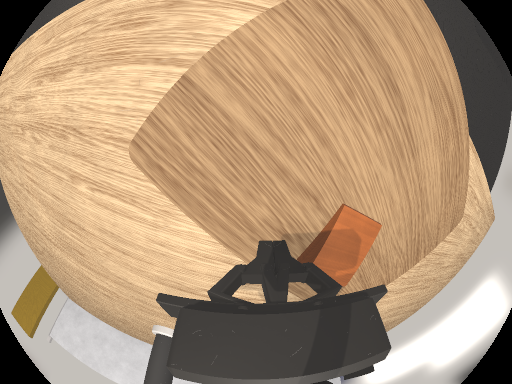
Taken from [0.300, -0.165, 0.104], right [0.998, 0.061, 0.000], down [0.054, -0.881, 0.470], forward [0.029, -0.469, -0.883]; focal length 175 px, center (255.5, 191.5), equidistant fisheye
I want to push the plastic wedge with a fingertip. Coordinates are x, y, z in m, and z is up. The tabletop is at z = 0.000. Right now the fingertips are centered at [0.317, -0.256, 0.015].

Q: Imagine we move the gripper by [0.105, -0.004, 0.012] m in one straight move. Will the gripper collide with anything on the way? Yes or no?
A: No

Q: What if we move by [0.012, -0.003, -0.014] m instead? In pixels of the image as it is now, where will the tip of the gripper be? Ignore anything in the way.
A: [285, 236]

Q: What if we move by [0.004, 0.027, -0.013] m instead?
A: [281, 205]
